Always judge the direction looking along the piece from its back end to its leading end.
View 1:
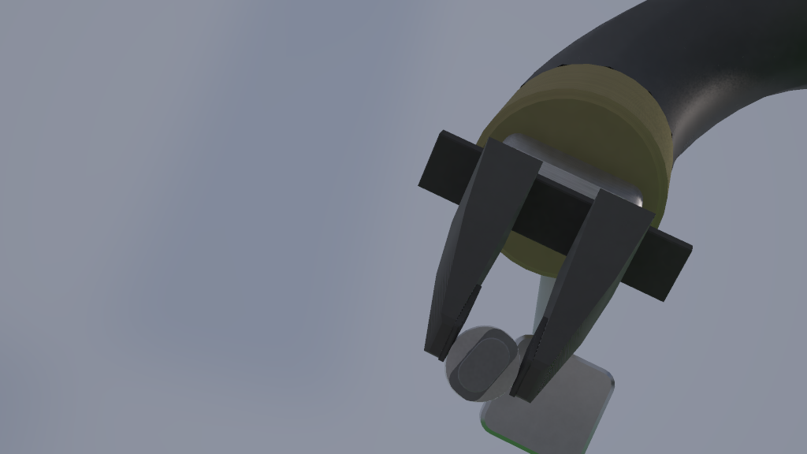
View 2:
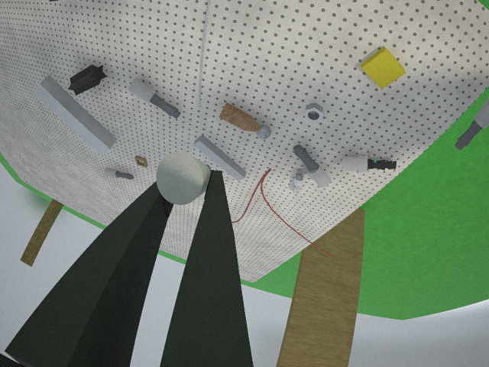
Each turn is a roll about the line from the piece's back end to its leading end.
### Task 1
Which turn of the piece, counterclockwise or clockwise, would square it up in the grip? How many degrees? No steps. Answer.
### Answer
Clockwise, 15 degrees
